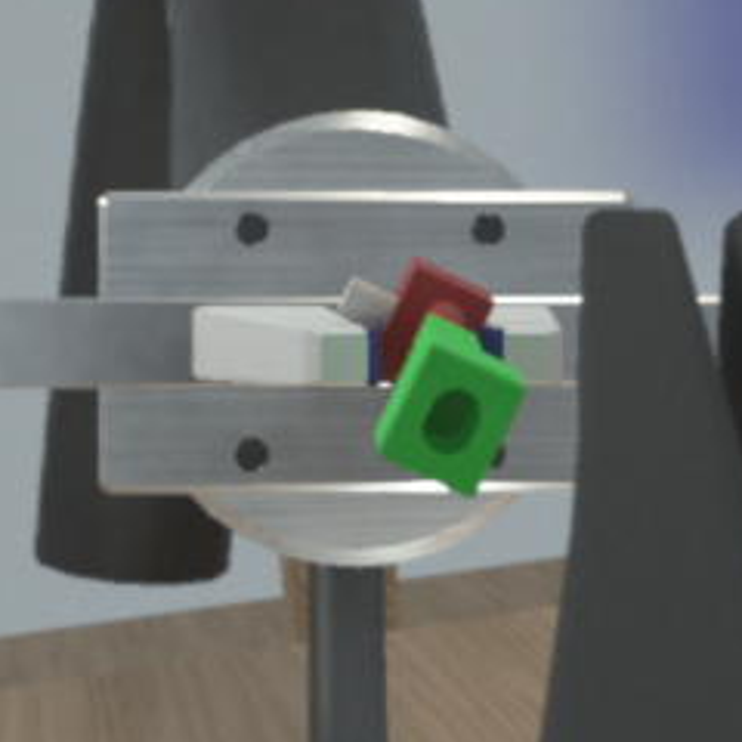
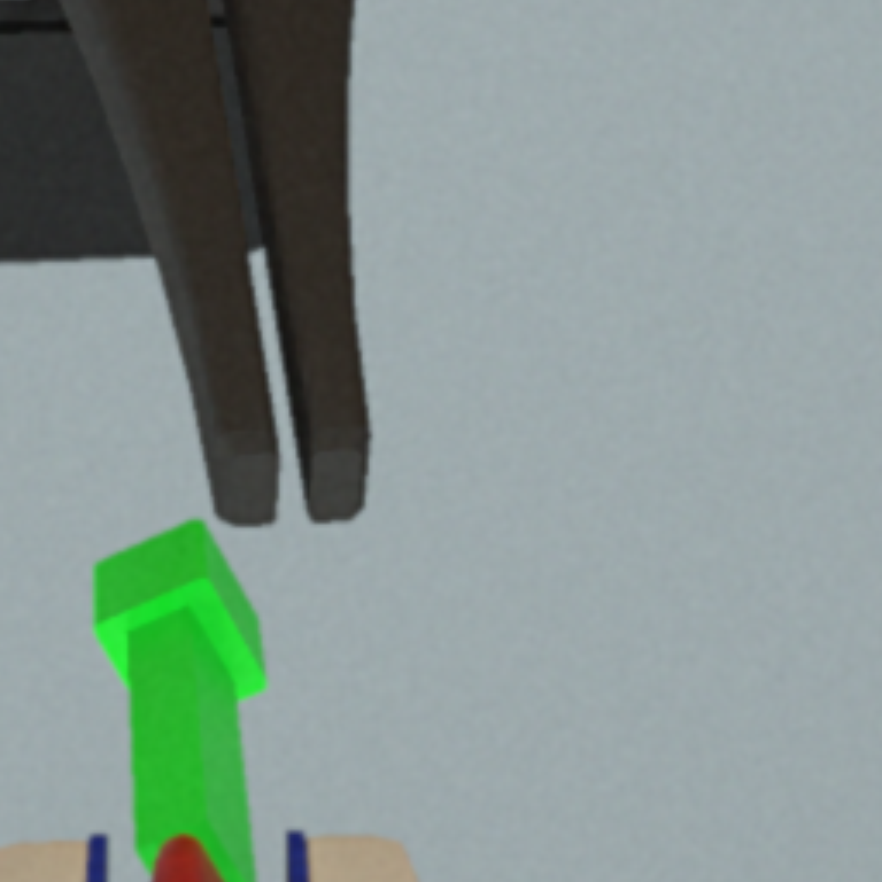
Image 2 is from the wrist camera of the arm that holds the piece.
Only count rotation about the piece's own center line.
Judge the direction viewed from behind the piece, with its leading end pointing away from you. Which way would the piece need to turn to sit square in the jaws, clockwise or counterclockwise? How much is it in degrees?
clockwise, 25°
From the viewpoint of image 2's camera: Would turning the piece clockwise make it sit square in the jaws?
yes
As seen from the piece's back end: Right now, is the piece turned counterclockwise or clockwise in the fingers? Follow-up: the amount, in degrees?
counterclockwise, 25°
